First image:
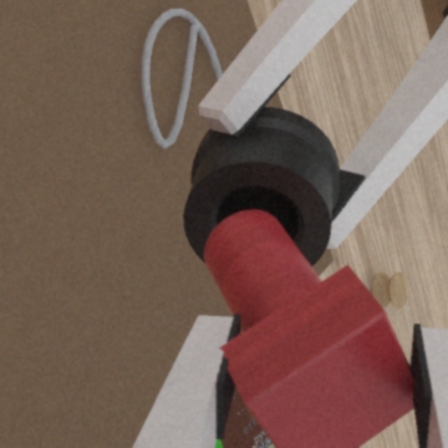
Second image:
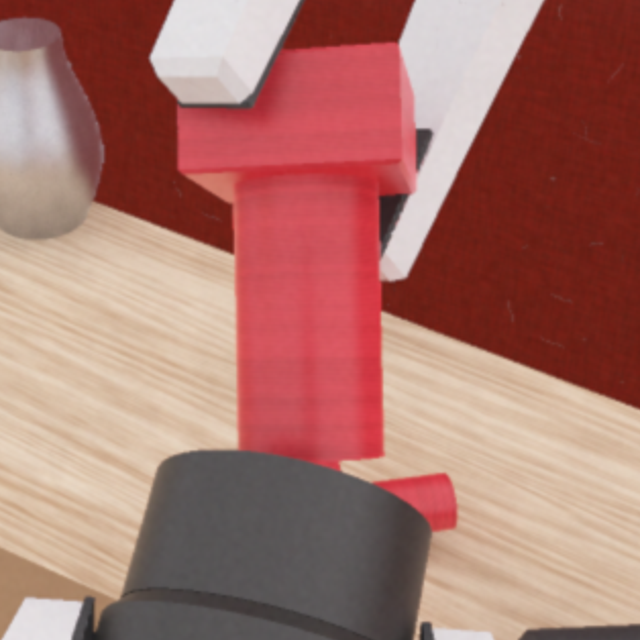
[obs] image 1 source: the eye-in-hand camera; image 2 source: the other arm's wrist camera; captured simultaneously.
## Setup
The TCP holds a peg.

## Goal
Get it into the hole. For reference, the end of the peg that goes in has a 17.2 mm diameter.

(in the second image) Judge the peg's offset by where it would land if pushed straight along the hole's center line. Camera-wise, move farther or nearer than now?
Nearer
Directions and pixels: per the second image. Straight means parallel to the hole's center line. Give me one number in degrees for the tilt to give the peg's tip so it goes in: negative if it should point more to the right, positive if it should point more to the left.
+14°
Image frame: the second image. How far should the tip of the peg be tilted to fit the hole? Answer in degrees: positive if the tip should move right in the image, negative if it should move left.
-14°
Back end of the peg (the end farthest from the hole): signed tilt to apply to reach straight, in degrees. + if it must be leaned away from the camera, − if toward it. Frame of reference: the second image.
24°
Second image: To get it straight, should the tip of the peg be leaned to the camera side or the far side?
Lean it 24° to the camera side.
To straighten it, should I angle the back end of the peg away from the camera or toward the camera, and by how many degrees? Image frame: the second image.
Away from the camera, 24 degrees
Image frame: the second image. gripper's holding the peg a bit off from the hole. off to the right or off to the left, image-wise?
to the right
